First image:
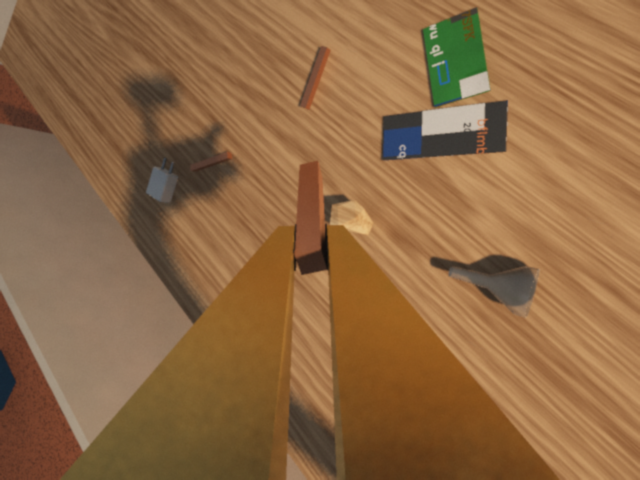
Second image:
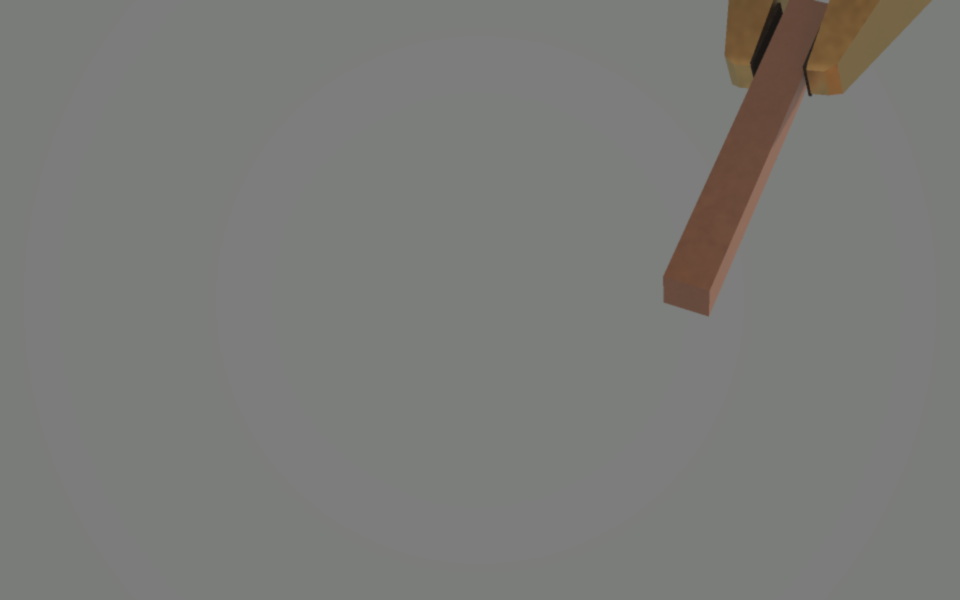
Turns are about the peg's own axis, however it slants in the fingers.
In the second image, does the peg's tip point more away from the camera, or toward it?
Toward
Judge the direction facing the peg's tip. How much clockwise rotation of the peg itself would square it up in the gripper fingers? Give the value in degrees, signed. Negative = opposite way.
-13
